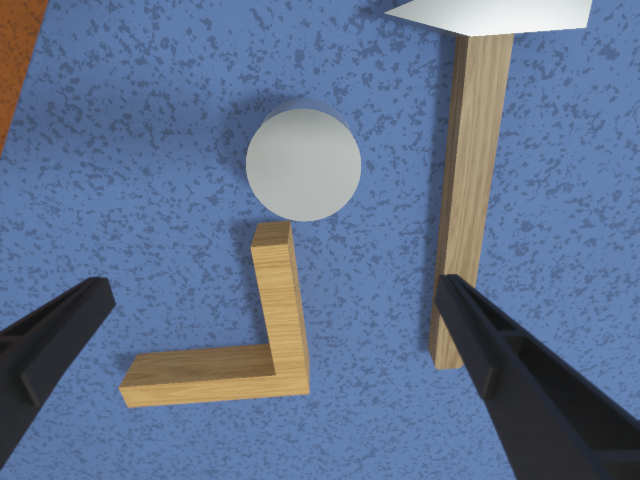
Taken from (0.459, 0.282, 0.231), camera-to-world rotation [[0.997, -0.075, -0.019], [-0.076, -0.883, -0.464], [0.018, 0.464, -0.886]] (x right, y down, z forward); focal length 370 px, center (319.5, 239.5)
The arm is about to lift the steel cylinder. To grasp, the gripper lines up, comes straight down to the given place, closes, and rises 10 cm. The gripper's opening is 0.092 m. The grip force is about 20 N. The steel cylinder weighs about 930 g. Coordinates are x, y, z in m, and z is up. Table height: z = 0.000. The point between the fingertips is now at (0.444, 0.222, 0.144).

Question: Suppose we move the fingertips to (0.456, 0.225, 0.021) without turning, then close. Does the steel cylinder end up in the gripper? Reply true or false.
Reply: true

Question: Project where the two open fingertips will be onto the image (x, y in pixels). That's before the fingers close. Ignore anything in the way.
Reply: (235, 159) and (395, 158)

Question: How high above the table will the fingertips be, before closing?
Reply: 0.021 m
